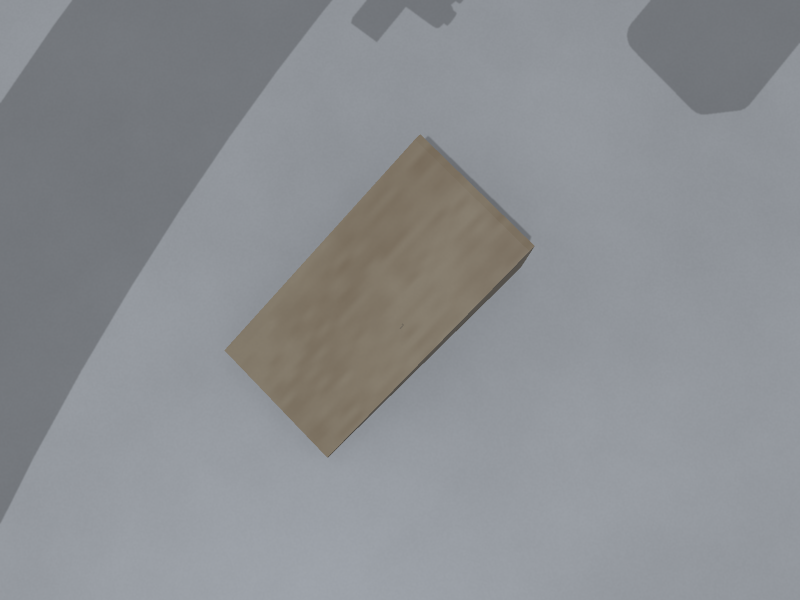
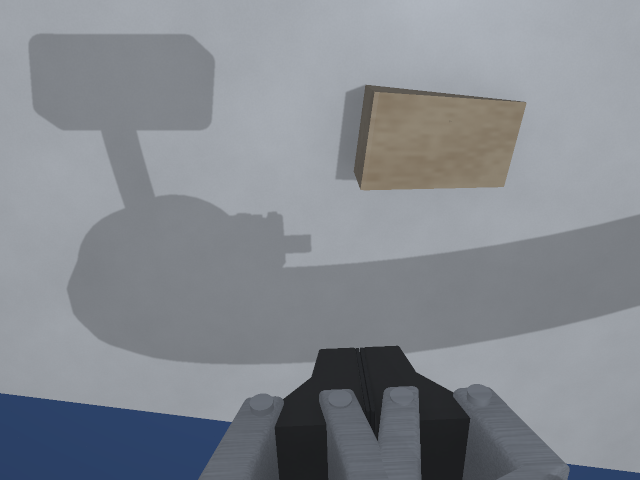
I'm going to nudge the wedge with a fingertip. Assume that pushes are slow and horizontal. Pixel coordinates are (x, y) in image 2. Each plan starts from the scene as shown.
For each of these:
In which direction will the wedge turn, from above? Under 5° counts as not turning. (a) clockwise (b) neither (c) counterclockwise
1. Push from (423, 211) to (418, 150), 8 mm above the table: b
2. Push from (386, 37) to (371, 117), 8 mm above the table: c
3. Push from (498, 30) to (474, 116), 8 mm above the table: a
